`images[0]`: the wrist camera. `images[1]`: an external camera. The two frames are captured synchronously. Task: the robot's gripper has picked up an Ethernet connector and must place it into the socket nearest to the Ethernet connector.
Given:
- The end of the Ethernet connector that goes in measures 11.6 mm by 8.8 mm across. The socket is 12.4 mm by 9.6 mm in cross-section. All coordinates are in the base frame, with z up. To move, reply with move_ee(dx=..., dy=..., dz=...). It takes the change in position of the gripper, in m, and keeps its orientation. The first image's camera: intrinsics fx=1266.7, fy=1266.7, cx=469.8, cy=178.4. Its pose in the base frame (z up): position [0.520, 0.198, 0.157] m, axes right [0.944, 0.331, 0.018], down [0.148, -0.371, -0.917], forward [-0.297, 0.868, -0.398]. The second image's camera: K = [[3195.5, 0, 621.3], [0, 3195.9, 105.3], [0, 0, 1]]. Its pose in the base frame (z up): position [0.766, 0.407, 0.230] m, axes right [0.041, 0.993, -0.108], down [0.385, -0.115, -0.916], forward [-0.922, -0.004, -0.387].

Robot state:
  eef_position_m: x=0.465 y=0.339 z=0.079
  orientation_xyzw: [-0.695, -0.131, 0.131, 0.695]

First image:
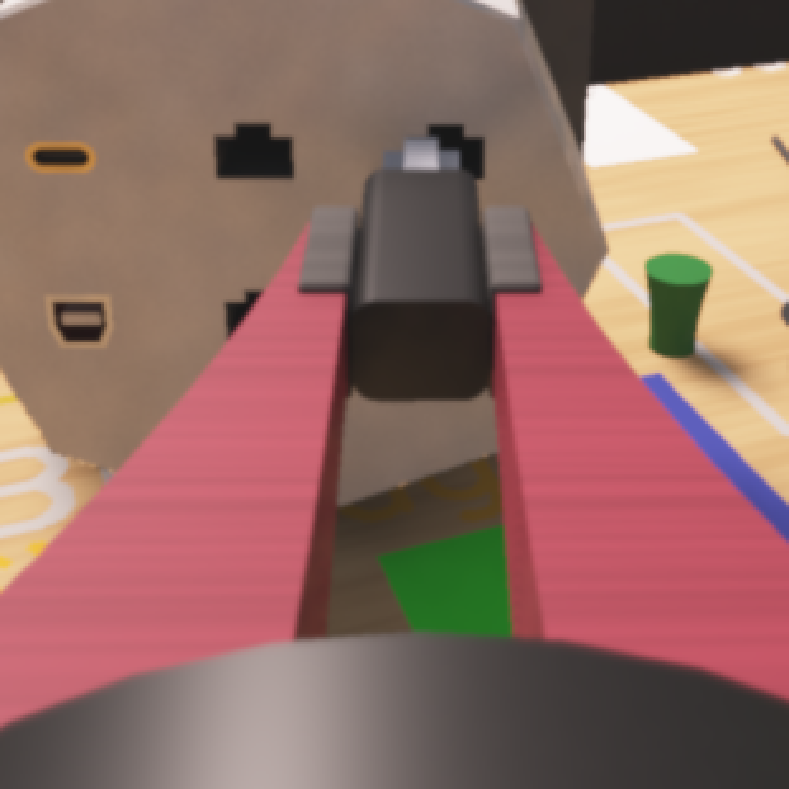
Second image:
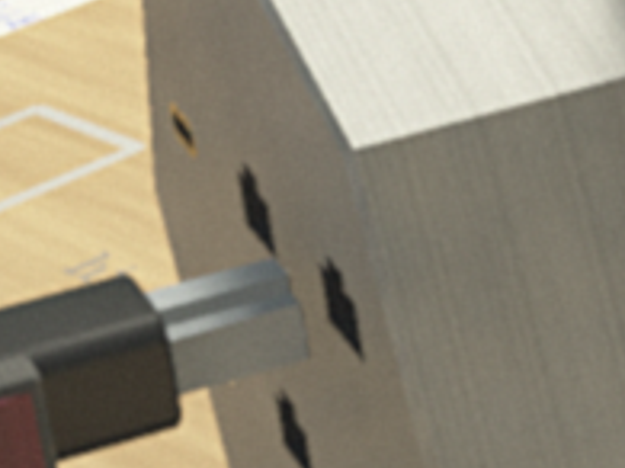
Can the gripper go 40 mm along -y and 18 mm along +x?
move_ee(dx=0.018, dy=-0.040, dz=0.000)
